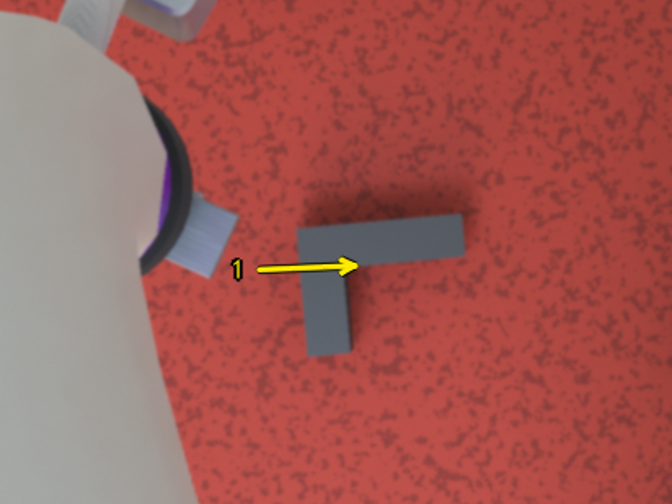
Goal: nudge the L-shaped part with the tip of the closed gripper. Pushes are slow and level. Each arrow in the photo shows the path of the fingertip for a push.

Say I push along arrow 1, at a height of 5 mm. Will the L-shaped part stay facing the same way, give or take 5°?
Yes.
